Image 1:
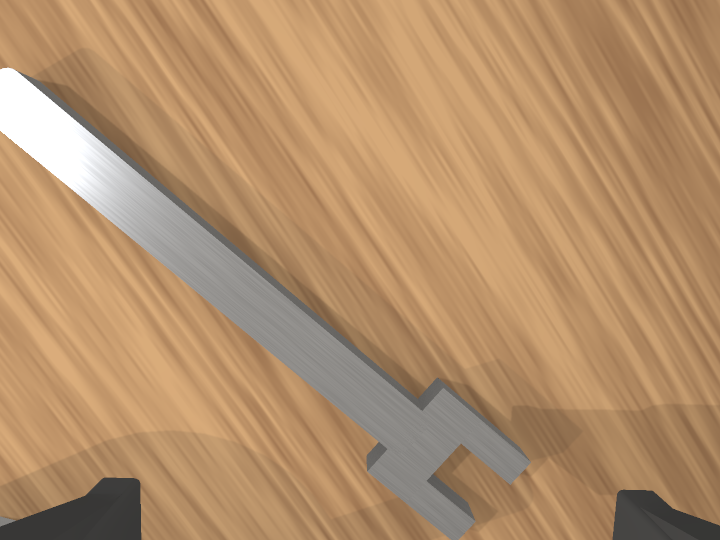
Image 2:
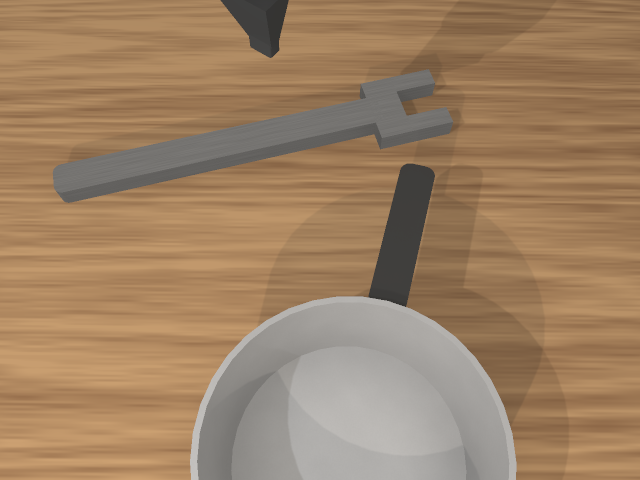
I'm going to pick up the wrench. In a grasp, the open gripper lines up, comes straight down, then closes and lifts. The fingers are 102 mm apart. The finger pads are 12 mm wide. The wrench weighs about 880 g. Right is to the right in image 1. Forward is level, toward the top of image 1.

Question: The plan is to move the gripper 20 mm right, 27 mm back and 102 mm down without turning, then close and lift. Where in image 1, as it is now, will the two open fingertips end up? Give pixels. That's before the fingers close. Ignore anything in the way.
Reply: [298, 419] and [522, 425]

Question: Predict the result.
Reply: The fingers miss it, and close on air.

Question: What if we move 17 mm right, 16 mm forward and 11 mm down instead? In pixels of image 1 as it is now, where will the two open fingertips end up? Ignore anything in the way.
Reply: [234, 415] and [663, 426]
